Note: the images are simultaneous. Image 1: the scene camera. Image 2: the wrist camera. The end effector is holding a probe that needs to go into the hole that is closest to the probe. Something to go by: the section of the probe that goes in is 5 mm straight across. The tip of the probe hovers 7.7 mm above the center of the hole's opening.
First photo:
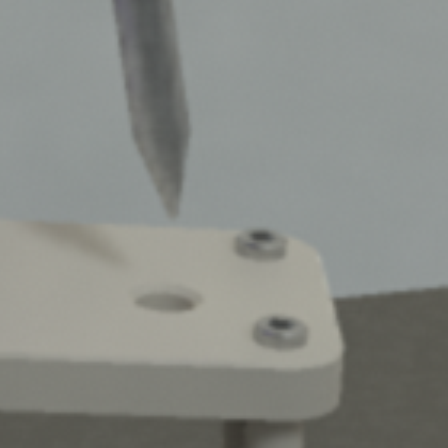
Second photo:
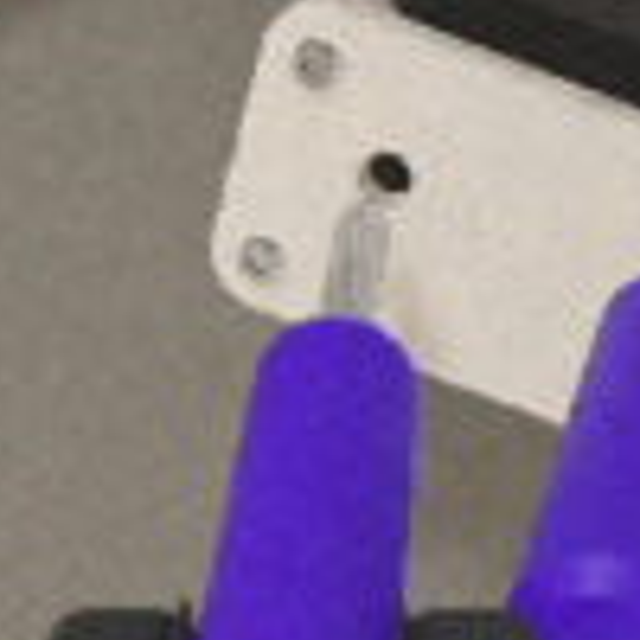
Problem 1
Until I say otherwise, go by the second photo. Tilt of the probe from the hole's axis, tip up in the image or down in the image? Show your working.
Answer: Tip at (365, 198)
50 mm back along its center line: (322, 483)
If it were straight, that would be at (209, 407)
The difference has a component of 74.8 px down in the image
At about 12.87 px/mm, that's 74.8 / 12.87 = 5.8 mm
Its rear end leans asin(5.8 / 50) = 7° that way, so its tip points up in the image
Final answer: up
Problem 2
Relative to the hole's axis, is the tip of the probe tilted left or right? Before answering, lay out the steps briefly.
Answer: Tip at (365, 198)
50 mm back along its center line: (322, 483)
If it were straight, that would be at (209, 407)
The difference has a component of 104.4 px right
At about 13.62 px/mm, that's 104.4 / 13.62 = 7.7 mm
Its rear end leans asin(7.7 / 50) = 9° that way, so its tip points left
Final answer: left
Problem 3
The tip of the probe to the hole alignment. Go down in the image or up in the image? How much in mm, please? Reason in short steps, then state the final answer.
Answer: Tip at (365, 198), hole at (384, 181)
Gap along the axis ≈ 7.7 mm
Pushed straight in, it lands at (383, 174)
Its miss has a component of 7.3 px up in the image
Scale that way ≈ 10.2 px/mm
Offset = 7.3 / 10.2 = 0.7 mm
Final answer: 0.7 mm down
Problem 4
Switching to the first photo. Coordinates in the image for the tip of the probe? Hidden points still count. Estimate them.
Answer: (173, 217)
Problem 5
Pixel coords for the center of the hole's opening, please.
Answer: (165, 297)
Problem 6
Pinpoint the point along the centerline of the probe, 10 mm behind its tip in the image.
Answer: (157, 104)
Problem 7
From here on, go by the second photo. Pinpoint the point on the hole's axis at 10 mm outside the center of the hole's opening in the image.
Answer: (361, 213)
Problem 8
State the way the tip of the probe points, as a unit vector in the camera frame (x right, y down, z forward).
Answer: [0.00, -0.60, 0.80]
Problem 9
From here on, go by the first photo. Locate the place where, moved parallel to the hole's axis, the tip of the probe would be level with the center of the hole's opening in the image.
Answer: (169, 300)
